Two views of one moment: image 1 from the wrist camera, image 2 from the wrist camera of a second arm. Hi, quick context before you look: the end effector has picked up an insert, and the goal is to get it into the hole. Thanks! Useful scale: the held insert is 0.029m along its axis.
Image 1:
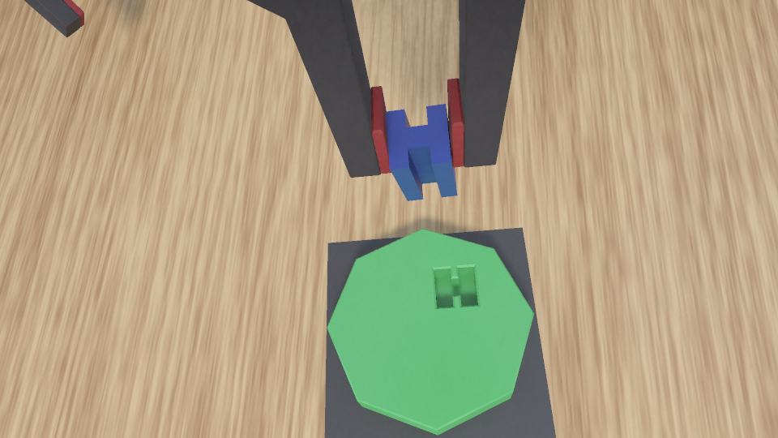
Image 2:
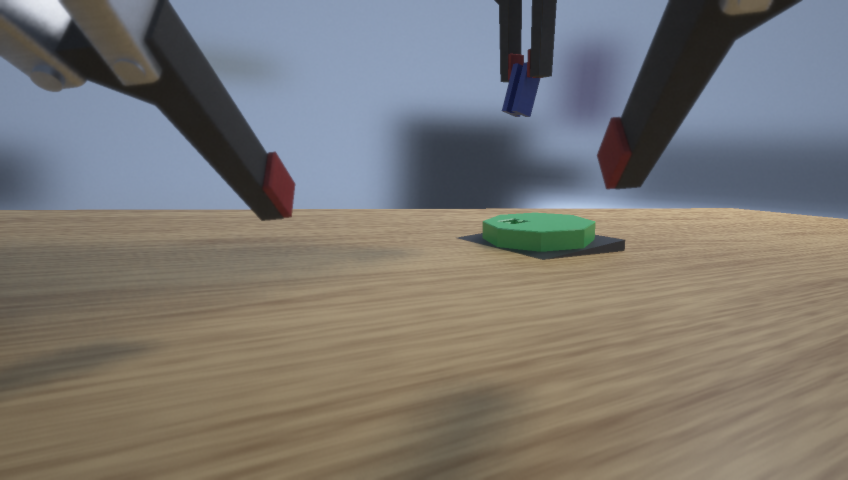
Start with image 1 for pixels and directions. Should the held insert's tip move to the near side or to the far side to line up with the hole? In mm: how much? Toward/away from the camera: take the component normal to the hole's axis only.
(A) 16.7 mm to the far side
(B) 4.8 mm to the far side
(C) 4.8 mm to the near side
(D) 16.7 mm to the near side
C

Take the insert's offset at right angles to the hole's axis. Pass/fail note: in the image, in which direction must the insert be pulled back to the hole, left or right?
Right

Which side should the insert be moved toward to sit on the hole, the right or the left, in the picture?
right

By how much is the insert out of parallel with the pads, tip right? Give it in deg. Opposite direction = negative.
+3.6

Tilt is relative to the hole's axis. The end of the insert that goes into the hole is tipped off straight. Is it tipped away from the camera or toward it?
away

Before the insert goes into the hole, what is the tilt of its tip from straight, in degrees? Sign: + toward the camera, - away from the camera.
-15.9°

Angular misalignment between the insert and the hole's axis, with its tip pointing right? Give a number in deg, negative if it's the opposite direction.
+3.1

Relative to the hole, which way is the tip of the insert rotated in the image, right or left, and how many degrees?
Right, 3.1 degrees

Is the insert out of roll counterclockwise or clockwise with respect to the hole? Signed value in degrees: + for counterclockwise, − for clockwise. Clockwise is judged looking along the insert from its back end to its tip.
0.0
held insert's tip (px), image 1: (430, 174)
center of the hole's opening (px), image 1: (455, 286)
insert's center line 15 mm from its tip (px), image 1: (424, 156)
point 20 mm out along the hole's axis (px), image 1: (455, 264)
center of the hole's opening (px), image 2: (513, 221)
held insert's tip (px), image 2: (515, 114)
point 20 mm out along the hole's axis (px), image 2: (514, 190)
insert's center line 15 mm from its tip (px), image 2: (522, 89)
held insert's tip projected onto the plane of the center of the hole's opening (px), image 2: (514, 223)
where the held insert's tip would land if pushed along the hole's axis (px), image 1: (439, 274)
